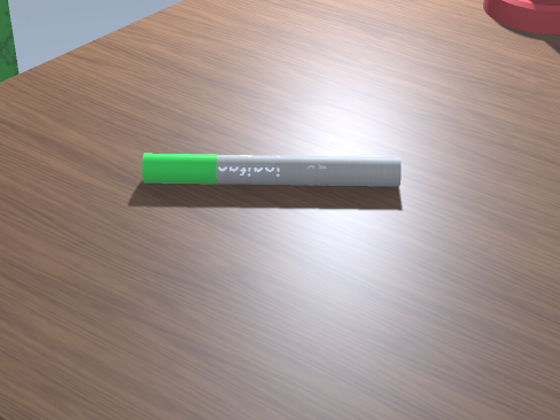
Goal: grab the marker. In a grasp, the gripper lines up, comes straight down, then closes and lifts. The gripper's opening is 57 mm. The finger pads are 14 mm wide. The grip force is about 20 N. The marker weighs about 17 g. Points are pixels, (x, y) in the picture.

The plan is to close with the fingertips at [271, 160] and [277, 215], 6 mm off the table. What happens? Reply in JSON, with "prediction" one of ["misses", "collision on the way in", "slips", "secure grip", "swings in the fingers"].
{"prediction": "secure grip"}
